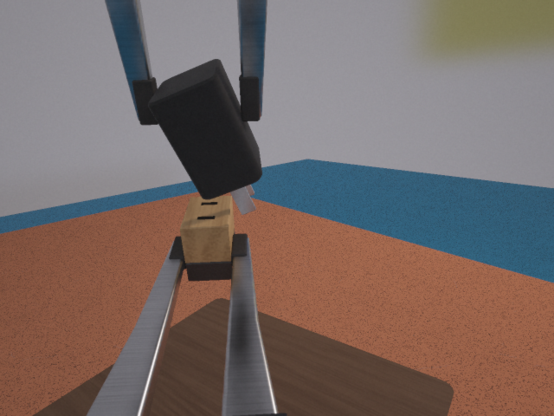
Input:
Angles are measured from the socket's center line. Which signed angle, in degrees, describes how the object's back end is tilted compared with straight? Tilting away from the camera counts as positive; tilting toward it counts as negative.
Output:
-3°

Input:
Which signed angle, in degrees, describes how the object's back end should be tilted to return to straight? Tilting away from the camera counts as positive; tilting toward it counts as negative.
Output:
+3°

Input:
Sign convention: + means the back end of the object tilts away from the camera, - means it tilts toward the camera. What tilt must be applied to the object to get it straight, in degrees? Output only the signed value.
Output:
+3

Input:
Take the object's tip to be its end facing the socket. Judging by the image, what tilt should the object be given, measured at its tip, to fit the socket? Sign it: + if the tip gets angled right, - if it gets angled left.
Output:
-20°

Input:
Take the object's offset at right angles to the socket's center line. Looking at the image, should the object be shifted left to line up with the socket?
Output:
Yes

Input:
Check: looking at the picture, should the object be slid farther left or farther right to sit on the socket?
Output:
Farther left

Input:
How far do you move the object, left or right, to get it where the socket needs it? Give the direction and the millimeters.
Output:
17.9 mm left

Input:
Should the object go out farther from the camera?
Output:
Yes
